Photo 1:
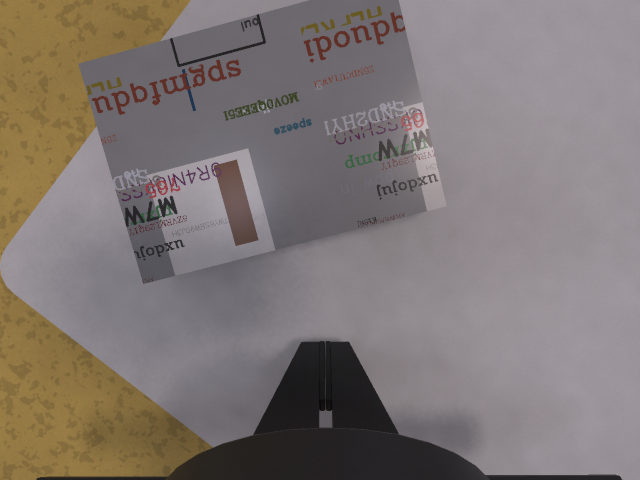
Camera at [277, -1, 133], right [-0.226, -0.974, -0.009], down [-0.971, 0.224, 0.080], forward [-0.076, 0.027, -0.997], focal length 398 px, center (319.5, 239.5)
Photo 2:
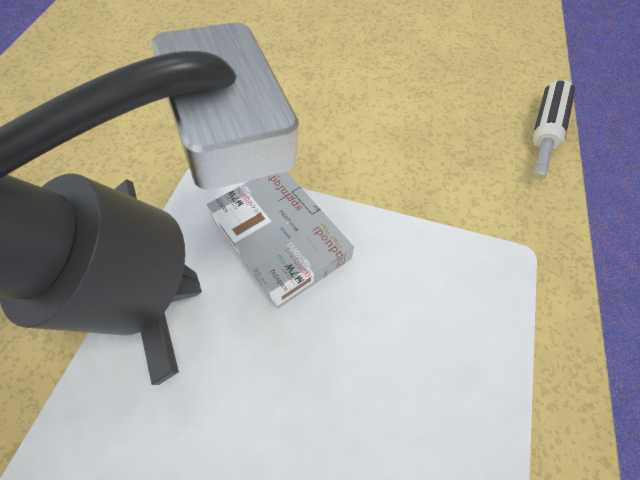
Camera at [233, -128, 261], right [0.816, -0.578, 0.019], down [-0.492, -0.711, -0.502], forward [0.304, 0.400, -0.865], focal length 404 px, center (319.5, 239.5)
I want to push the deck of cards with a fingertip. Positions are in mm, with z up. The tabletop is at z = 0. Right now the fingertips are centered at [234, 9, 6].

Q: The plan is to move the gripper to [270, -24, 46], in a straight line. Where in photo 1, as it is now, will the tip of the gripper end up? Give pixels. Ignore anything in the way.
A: [434, 219]

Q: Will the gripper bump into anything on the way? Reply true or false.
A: false

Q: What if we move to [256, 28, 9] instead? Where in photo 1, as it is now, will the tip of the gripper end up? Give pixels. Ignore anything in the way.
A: [248, 294]

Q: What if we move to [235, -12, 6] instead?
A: [384, 326]
